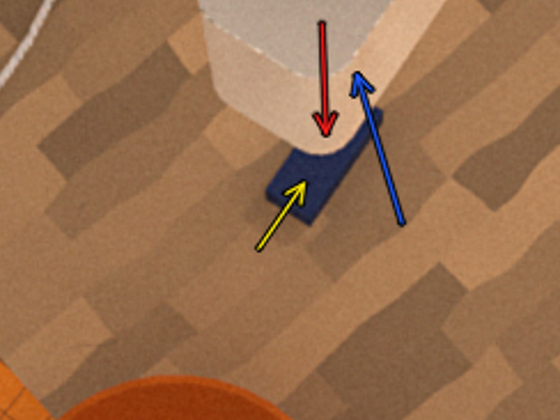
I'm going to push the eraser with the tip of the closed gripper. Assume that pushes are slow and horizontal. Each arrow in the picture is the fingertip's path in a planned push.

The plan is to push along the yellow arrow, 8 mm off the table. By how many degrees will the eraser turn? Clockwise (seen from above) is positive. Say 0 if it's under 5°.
0
